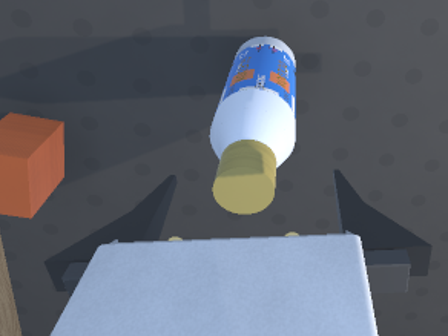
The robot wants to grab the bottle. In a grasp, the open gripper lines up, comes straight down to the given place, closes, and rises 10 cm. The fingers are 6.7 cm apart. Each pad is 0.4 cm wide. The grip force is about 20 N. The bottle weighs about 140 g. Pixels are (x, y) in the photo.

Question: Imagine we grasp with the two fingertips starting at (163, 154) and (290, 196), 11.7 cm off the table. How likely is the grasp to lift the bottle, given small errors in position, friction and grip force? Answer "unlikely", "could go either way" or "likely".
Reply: could go either way
